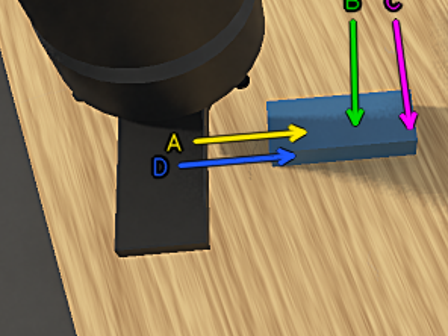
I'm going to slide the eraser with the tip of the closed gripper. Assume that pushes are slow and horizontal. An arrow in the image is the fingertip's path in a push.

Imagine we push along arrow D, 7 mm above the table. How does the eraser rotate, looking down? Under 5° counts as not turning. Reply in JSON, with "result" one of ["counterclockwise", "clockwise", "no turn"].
{"result": "counterclockwise"}
